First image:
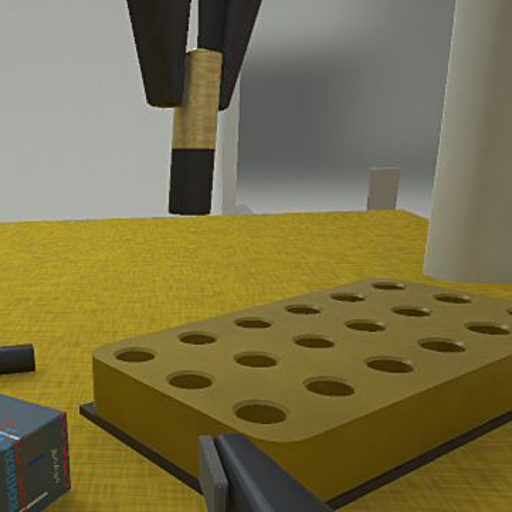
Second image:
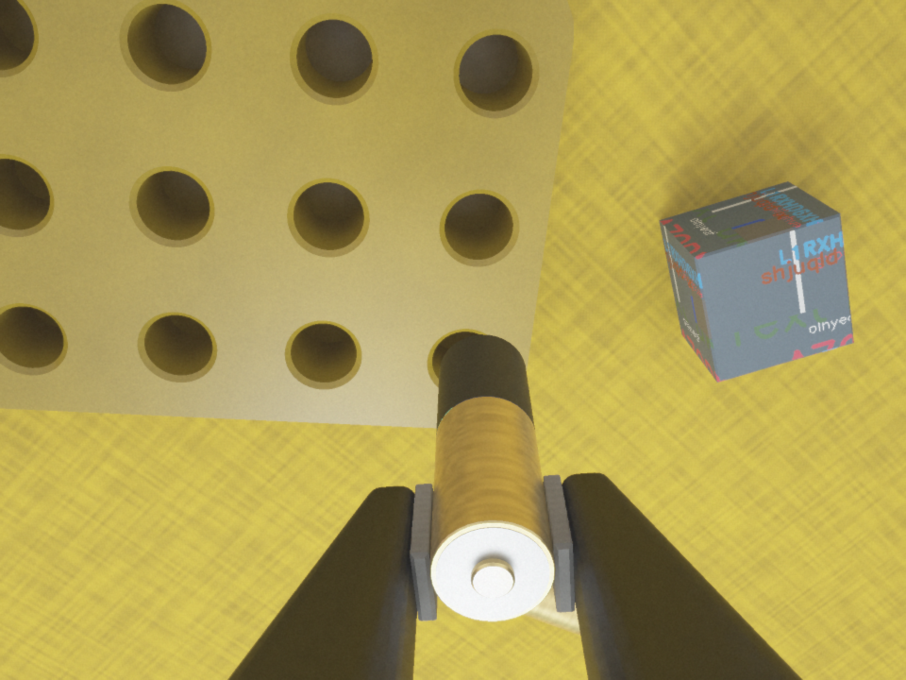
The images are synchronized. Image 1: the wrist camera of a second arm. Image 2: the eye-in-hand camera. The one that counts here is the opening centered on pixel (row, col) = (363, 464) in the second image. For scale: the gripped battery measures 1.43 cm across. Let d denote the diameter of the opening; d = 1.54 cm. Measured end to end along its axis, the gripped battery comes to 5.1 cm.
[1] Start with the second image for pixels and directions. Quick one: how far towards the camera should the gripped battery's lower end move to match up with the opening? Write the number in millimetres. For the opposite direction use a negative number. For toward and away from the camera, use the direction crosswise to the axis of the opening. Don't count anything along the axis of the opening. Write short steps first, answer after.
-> The second image: tip at x=482, y=373, opening at x=464, y=363
The first image: tip at x=189, y=214, opening at x=135, y=354
Let g be the gap along the axis, d the offset away from the second image's camera, and s the offset to the right in the second image
s ≈ 3.0 mm
In the second image it looks 2.1 mm out along the axis: 0.45 g + 0.89 d - 0.01 s = 2.1
In the first image it looks 47.5 mm out along the axis: 0.94 g + 0.21 d - 0.27 s = 47.5
Solving: g = 57.3 mm, d = -26.6 mm
Answer: -26.6
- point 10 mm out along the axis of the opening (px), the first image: x=134, y=330
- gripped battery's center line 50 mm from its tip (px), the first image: x=199, y=53
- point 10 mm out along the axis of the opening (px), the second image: x=468, y=382
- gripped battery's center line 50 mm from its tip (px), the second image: x=492, y=574
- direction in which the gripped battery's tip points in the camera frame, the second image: [0.01, -0.42, 0.91]
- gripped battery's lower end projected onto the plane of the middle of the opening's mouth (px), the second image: x=456, y=256
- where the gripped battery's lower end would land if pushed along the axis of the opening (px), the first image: x=187, y=370

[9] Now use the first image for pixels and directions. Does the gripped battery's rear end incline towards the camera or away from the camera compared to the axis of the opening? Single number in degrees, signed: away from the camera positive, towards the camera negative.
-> 3

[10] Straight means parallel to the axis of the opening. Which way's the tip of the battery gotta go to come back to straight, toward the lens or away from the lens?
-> Away

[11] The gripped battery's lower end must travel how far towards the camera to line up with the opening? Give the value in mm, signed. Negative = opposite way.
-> -17.7

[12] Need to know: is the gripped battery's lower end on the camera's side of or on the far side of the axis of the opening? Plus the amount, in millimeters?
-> camera's side, 17.7 mm
